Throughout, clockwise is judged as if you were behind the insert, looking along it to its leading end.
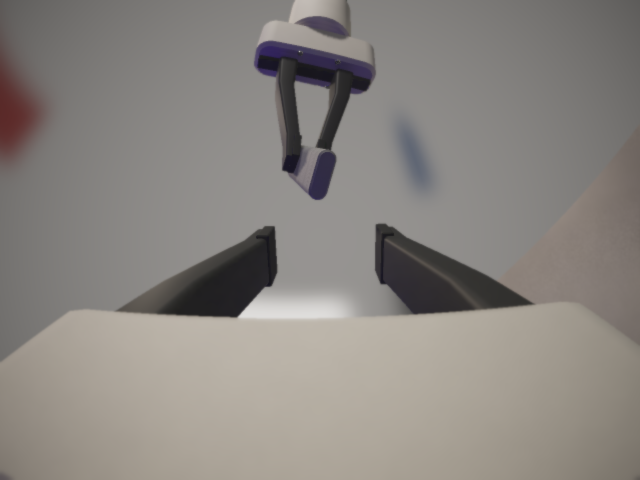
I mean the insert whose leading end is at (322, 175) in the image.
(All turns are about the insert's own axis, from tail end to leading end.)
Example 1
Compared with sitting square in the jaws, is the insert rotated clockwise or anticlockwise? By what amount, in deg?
4° anticlockwise
